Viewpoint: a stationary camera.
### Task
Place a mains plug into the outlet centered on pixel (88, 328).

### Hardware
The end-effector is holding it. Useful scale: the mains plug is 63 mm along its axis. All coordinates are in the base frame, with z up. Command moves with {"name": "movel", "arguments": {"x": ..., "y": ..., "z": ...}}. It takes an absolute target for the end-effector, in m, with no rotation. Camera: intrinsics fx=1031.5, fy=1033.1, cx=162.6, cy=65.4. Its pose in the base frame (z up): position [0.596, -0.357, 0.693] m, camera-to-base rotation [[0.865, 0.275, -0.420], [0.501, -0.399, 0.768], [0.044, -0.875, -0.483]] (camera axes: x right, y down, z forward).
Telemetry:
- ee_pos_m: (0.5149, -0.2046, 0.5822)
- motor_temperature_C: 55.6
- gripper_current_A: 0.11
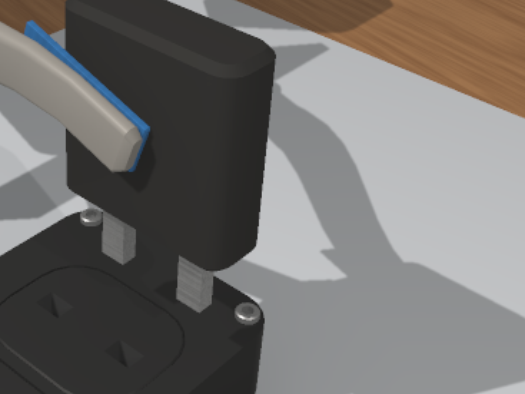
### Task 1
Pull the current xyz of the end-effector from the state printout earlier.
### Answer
(0.5149, -0.2046, 0.5822)
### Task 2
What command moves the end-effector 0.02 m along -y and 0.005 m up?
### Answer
{"name": "movel", "arguments": {"x": 0.5149, "y": -0.2246, "z": 0.5872}}
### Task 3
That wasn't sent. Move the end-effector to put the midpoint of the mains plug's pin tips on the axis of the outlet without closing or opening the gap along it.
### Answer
{"name": "movel", "arguments": {"x": 0.5028, "y": -0.2124, "z": 0.5822}}
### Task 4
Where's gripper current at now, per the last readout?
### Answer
0.11 A
